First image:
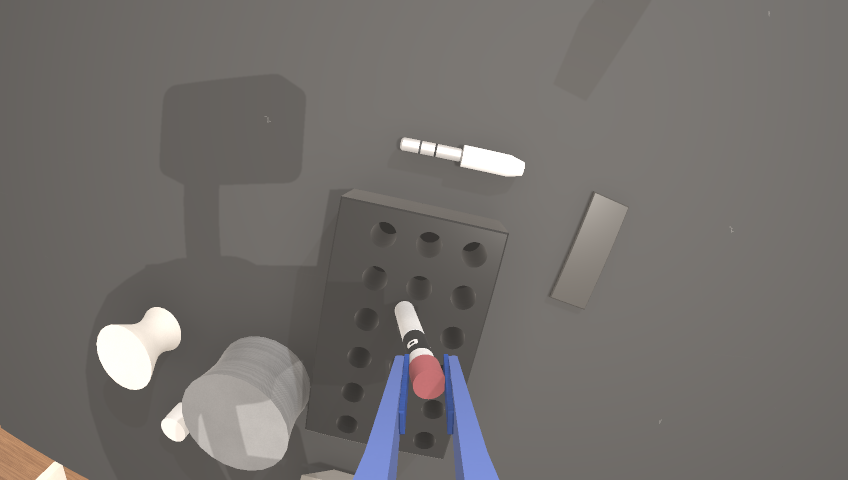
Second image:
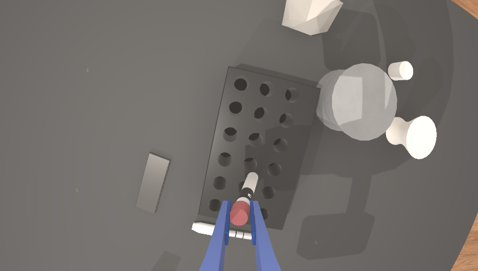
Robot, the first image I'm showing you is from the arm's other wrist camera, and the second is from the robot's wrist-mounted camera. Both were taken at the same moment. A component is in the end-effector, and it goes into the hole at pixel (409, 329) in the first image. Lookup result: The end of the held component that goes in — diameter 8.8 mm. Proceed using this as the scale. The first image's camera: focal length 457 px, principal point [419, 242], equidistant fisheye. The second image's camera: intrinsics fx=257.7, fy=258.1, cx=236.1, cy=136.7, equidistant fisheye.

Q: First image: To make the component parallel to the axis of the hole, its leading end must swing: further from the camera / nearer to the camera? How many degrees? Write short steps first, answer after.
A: Leading end at [404, 309]
50 mm back along its center line: [420, 357]
If it were straight, that would be at [394, 360]
The difference has a component of 5.6 px nearer to the camera
At about 2.55 px/mm, that's 5.6 / 2.55 = 2.2 mm
Its back end leans asin(2.2 / 50) = 3° that way, so its leading end points further from the camera
Answer: 3° nearer
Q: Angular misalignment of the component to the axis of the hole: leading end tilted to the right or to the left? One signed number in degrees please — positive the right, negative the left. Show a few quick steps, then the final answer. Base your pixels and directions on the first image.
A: Leading end at [404, 309]
50 mm back along its center line: [420, 357]
If it were straight, that would be at [394, 360]
The difference has a component of 25.4 px to the right
At about 2.89 px/mm, that's 25.4 / 2.89 = 8.8 mm
Its back end leans asin(8.8 / 50) = 10° that way, so its leading end points to the left
Answer: -10
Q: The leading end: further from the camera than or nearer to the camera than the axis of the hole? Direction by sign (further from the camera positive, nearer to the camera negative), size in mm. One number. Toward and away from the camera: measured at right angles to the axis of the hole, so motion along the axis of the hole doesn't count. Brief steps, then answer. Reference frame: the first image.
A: The first image: leading end at [404, 309], hole at [409, 329]
The second image: leading end at [252, 176], hole at [249, 164]
Let g be the gap along the axis, d the offset away from the first image's camera, and s the offset to the right in the first image
s ≈ -4.0 mm
In the first image it looks -8.3 mm out along the axis: 0.4 g + 0.92 d + 0.02 s = -8.3
In the second image it looks 10.0 mm out along the axis: 0.27 g - 0.89 d - 0.36 s = 10.0
Solving: g = 0.9 mm, d = -9.3 mm
Answer: -9.3
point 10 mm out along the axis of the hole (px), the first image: [408, 338]
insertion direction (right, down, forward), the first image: [0.04, -0.21, 0.98]
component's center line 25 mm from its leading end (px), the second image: [248, 188]
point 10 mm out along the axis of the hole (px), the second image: [250, 168]
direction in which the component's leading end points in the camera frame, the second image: [0.17, -0.17, 0.97]
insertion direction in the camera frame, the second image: [-0.01, -0.16, 0.99]
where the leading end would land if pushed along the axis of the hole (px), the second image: [252, 176]
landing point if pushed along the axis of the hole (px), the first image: [404, 308]
